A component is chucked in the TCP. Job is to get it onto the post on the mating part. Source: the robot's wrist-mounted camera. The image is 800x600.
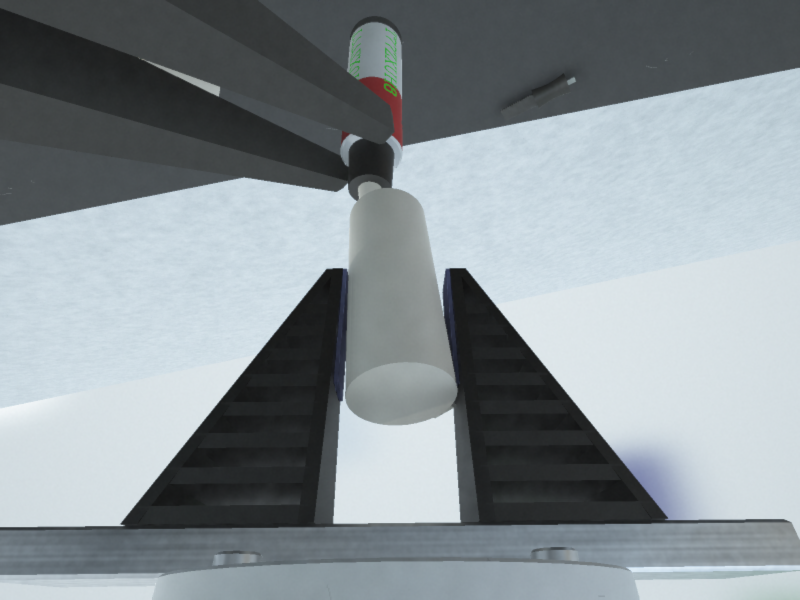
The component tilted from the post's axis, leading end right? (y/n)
No
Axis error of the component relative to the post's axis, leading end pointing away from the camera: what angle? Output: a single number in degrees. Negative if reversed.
16
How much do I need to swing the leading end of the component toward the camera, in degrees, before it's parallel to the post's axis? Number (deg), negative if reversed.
16
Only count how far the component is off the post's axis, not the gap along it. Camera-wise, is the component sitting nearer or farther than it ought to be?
nearer
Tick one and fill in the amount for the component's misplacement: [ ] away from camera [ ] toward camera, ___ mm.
Toward camera, 8.0 mm
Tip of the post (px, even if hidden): [369, 215]
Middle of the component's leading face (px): [387, 220]
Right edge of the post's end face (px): [376, 216]
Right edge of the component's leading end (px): [424, 220]
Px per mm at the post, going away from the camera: 2.3
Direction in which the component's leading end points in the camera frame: [-0.07, -0.69, 0.72]
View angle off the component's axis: 35°
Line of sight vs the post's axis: 51°
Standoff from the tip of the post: 7.9 mm
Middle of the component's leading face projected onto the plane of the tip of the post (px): [387, 196]
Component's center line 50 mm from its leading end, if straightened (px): [384, 418]
